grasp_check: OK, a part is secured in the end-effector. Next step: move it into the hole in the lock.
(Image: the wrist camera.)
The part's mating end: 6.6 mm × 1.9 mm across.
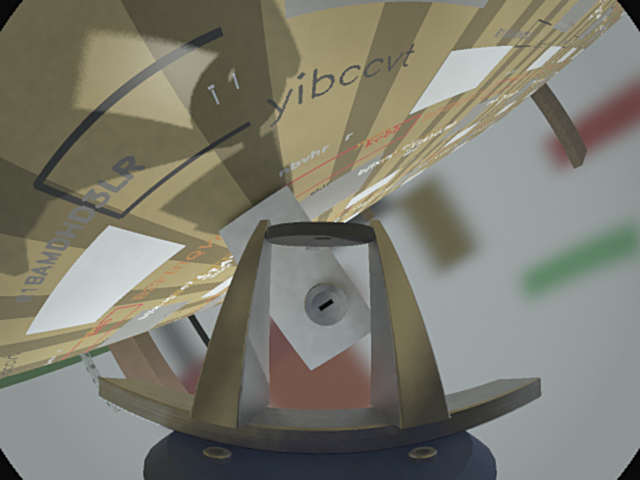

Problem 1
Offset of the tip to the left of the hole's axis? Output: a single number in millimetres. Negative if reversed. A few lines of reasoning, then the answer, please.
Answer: Tip at (313, 248), hole at (326, 305)
Gap along the axis ≈ 3.8 mm
Pushed straight in, it lands at (313, 248)
Its miss has a component of 13.1 px to the left
Scale that way ≈ 2.32 px/mm
Offset = 13.1 / 2.32 = 5.6 mm
So: 5.6
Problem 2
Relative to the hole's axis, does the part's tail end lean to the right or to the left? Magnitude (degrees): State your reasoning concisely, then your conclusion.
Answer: Tip at (313, 248)
50 mm back along its center line: (324, 228)
If it were straight, that would be at (313, 231)
The difference has a component of 10.9 px to the right
At about 4.81 px/mm, that's 10.9 / 4.81 = 2.3 mm
Its tail end leans asin(2.3 / 50) = 3° that way, so its tip points to the left
So: right, 3°
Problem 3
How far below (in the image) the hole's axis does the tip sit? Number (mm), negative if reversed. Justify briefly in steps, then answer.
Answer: Tip at (313, 248), hole at (326, 305)
Gap along the axis ≈ 3.8 mm
Pushed straight in, it lands at (313, 248)
Its miss has a component of 56.6 px toward the top of the picture
Scale that way ≈ 2.31 px/mm
Offset = 56.6 / 2.31 = 24.5 mm
So: -24.5
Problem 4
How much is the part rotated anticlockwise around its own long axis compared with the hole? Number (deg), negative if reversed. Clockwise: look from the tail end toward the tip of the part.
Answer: -34
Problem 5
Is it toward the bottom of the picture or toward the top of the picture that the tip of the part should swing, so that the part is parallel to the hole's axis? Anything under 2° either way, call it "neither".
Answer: neither
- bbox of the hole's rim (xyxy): [317, 298, 334, 311]
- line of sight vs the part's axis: 5°
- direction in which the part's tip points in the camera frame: [-0.08, 0.11, 0.99]
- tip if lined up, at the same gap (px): (326, 306)
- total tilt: 3°
